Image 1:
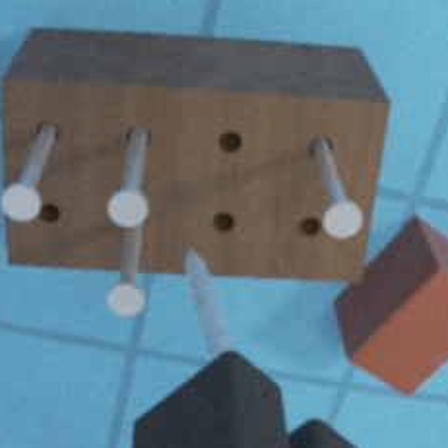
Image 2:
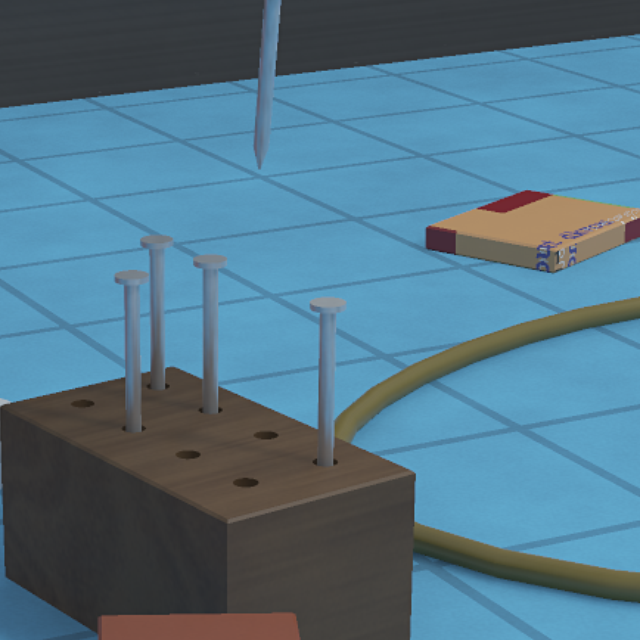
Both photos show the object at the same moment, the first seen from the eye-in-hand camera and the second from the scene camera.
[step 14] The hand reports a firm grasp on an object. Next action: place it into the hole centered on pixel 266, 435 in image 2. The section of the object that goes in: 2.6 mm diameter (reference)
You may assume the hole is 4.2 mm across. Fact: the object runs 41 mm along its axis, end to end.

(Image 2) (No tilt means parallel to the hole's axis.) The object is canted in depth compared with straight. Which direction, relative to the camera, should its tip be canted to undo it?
Toward the camera
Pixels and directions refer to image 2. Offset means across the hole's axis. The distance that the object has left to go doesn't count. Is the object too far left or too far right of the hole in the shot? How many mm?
Left, 1.4 mm
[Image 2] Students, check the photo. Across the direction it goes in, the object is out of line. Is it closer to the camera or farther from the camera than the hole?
Farther
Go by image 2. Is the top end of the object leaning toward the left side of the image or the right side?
Right side
